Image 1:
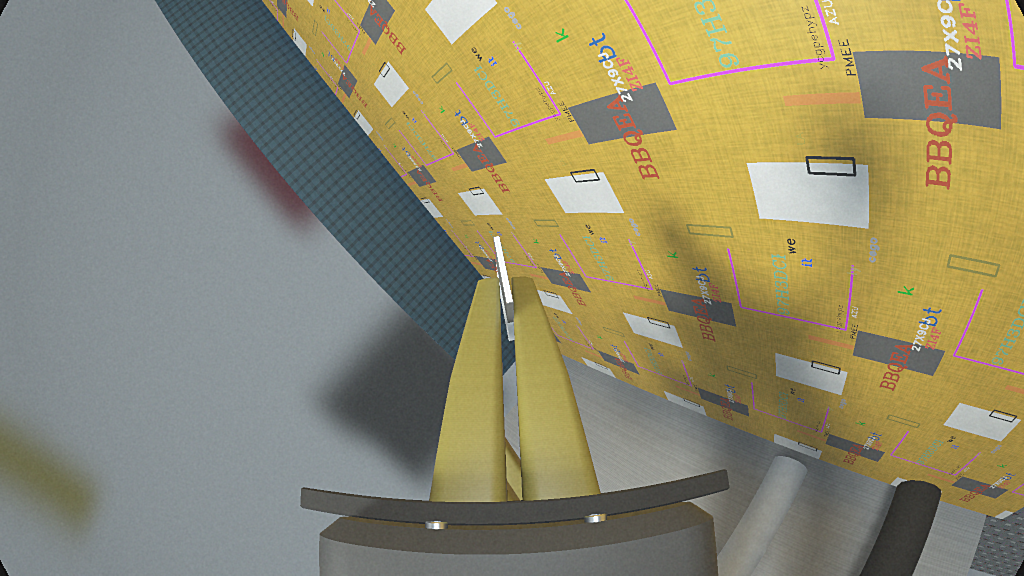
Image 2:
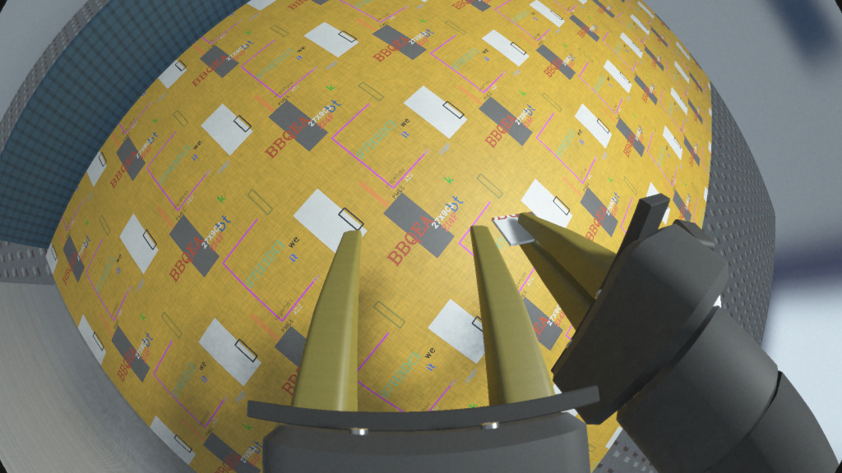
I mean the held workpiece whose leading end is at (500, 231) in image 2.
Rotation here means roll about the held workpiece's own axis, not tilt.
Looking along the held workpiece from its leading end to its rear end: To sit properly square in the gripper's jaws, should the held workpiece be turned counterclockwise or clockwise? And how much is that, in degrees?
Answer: counterclockwise, 8°
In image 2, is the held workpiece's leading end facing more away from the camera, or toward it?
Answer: toward
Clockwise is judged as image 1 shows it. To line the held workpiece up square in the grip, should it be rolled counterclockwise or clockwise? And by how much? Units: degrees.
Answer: clockwise, 8°
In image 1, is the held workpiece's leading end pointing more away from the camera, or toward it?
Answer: away
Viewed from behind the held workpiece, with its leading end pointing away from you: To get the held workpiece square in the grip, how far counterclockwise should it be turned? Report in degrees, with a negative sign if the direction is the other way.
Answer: -8
